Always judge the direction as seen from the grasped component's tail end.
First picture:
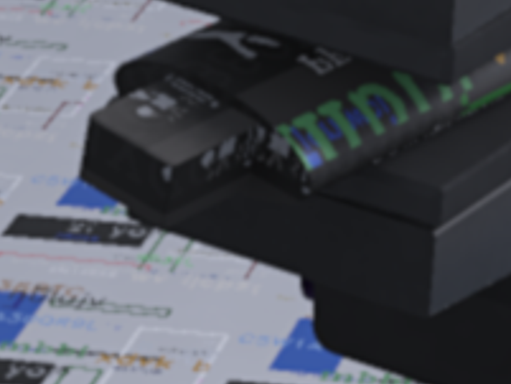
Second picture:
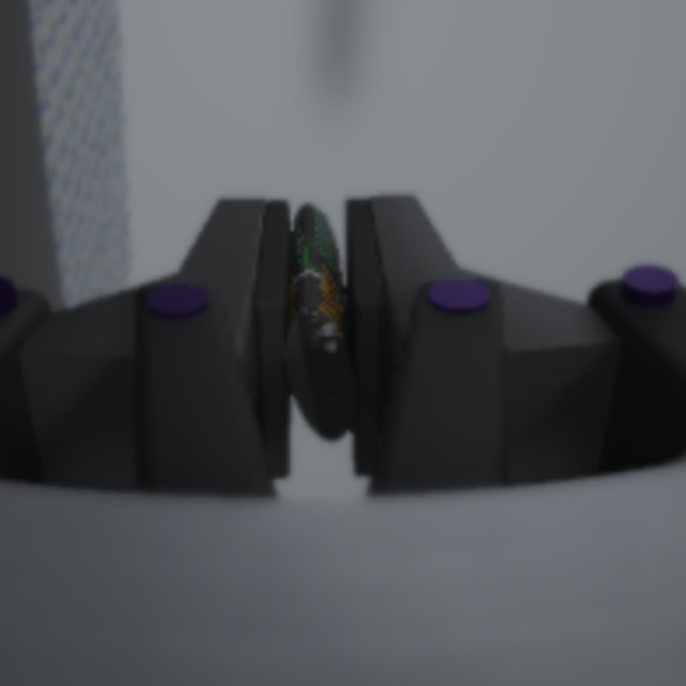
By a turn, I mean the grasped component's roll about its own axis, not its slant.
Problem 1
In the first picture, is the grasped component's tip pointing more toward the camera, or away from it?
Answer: toward
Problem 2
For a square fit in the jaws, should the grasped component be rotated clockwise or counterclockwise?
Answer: clockwise
